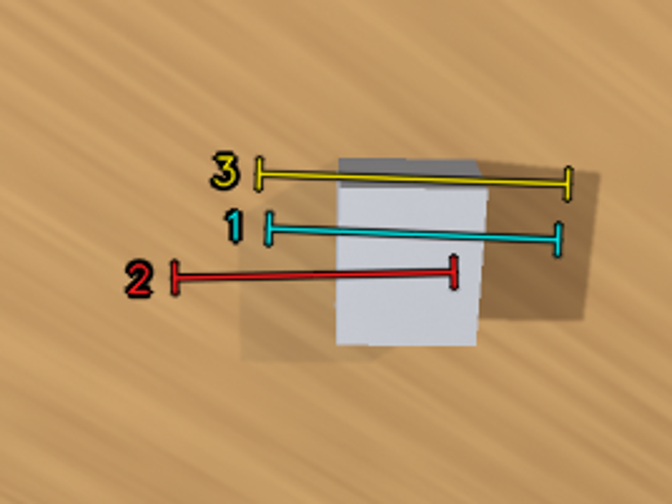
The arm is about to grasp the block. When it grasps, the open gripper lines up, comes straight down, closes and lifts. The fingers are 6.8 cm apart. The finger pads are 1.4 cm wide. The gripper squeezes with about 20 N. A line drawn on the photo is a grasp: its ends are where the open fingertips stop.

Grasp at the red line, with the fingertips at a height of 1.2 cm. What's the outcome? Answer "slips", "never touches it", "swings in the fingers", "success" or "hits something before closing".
hits something before closing
